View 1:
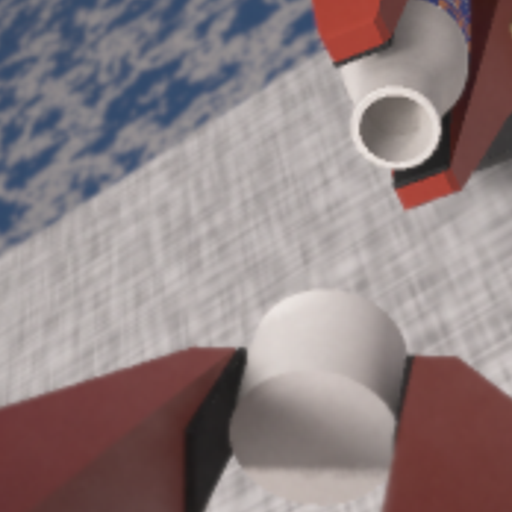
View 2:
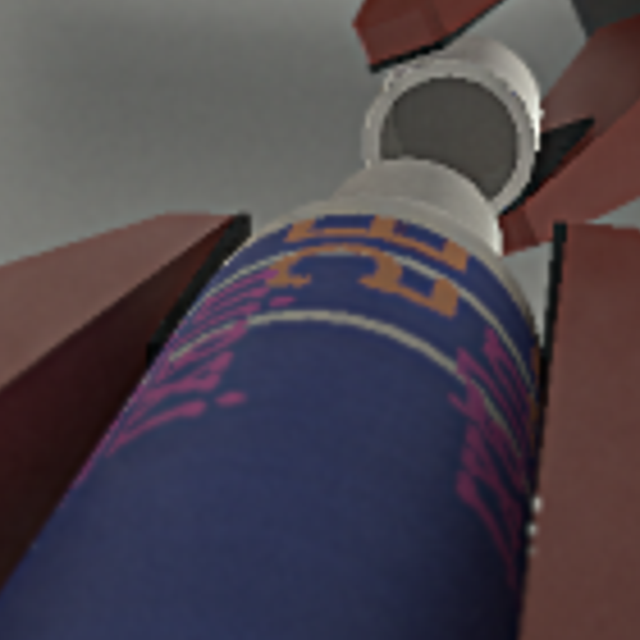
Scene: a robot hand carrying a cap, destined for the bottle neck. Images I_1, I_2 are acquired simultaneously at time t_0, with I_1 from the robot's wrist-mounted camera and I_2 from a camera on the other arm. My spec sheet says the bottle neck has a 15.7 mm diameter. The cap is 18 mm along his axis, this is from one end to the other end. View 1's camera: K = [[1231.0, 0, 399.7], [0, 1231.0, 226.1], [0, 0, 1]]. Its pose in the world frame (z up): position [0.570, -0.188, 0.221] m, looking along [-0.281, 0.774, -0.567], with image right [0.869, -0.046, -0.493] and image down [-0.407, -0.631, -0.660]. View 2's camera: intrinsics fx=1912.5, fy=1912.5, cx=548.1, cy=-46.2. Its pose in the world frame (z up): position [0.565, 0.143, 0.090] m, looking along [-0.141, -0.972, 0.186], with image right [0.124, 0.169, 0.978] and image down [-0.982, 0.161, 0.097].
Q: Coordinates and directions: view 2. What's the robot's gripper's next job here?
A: Shift the cap 6.4 mm to the near side. Then push it straight on.
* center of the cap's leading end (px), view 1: (330, 353)
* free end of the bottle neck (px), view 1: (395, 129)
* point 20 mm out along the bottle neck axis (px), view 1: (388, 181)
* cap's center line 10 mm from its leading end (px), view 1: (321, 400)
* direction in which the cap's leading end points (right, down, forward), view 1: [0.05, -0.49, 0.87]
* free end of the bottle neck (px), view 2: (408, 248)
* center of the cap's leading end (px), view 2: (449, 145)
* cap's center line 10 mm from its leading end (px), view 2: (455, 125)
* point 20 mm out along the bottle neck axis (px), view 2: (430, 186)
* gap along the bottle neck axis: 62.2 mm
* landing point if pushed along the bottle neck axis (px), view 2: (389, 319)
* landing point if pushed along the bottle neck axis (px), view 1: (366, 149)
